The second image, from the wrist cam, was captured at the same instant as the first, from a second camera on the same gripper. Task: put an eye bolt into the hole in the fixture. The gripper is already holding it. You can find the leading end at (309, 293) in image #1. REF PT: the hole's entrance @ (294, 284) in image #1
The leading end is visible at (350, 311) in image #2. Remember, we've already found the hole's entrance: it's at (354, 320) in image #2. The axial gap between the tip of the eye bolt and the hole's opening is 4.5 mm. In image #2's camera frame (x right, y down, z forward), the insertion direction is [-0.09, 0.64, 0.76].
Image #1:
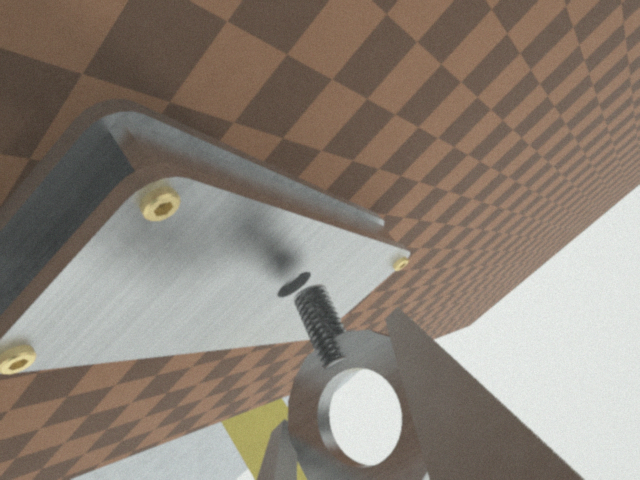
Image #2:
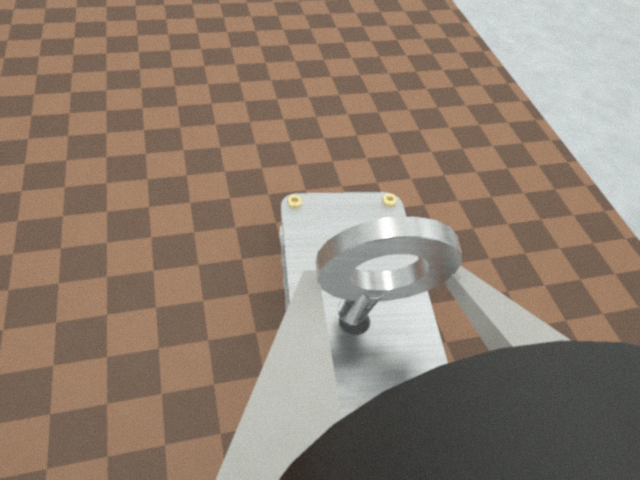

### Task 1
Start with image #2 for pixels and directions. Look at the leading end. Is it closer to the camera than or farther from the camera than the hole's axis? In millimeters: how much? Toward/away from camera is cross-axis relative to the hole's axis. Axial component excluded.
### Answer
farther, 0.2 mm
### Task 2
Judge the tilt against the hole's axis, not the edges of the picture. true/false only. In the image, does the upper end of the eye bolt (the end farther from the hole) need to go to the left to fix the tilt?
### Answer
true
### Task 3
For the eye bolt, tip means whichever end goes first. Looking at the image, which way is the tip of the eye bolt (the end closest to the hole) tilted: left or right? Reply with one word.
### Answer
left
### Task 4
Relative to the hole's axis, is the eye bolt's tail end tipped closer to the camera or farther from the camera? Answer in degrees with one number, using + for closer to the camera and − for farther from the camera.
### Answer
6.1
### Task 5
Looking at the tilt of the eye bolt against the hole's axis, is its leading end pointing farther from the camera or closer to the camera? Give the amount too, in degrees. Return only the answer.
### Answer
farther, 6.1°
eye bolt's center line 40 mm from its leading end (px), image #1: (371, 435)
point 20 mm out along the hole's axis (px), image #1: (336, 343)
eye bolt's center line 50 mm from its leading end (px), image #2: (407, 238)
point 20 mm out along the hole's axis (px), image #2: (363, 287)
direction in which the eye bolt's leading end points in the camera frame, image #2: [-0.25, 0.50, 0.83]
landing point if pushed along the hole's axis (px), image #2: (349, 319)
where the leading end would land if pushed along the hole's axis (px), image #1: (300, 280)
